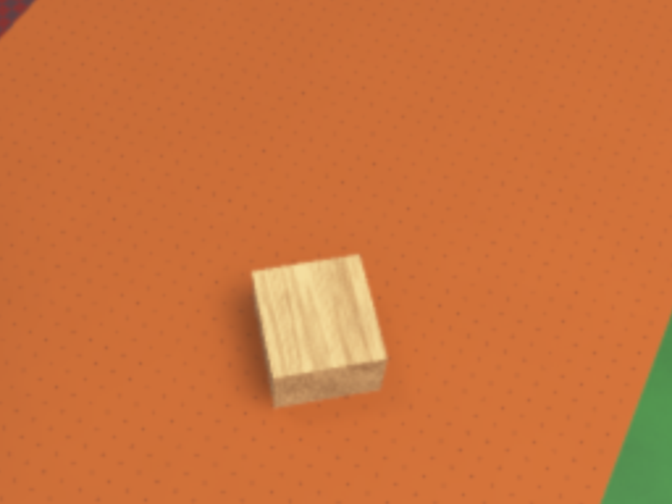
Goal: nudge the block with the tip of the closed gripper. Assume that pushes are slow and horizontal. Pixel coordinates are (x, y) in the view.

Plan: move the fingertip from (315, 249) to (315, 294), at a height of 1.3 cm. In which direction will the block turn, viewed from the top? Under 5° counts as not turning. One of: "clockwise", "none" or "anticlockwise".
none
